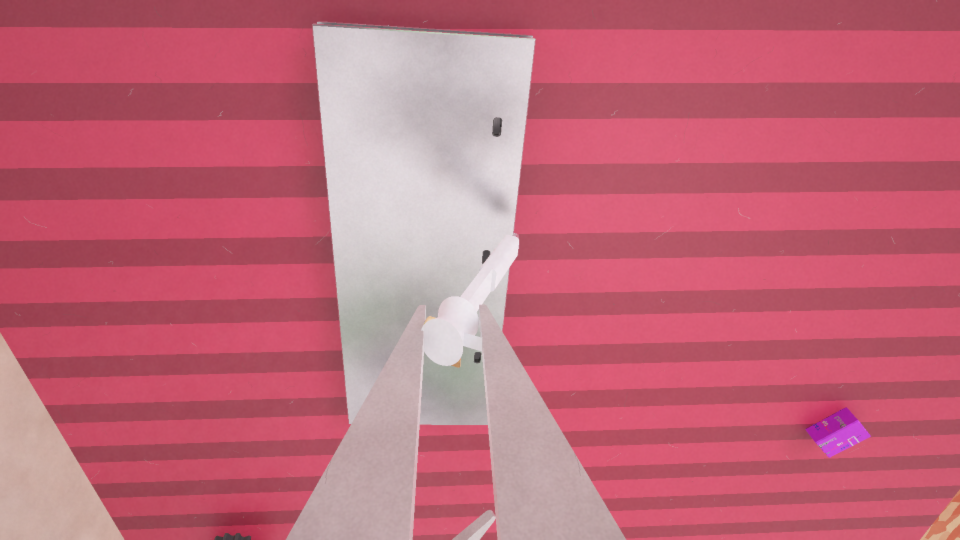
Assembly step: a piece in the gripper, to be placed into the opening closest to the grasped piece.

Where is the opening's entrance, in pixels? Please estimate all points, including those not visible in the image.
[486, 257]
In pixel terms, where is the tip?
[516, 237]
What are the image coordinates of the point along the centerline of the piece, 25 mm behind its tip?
[497, 265]
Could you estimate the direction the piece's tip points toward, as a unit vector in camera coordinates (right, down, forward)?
[0.35, -0.45, 0.82]
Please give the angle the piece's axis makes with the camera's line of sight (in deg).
29.4
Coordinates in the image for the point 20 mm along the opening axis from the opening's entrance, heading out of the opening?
[489, 281]
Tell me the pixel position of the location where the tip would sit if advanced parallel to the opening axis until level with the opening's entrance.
[513, 223]
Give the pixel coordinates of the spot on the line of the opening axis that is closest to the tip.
[488, 272]
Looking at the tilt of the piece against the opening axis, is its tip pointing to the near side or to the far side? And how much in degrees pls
6.8° to the far side
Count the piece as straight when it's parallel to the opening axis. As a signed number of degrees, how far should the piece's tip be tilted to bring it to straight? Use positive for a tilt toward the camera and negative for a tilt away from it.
+6.8°
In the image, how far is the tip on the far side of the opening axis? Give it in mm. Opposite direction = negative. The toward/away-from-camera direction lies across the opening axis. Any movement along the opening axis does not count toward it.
-14
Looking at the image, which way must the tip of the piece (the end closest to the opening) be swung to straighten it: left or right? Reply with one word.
left
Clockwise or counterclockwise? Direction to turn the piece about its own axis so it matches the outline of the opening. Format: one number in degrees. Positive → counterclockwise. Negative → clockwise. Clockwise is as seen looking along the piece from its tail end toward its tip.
0.6
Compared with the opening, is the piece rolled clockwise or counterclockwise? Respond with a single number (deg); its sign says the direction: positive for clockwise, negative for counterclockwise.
0.6
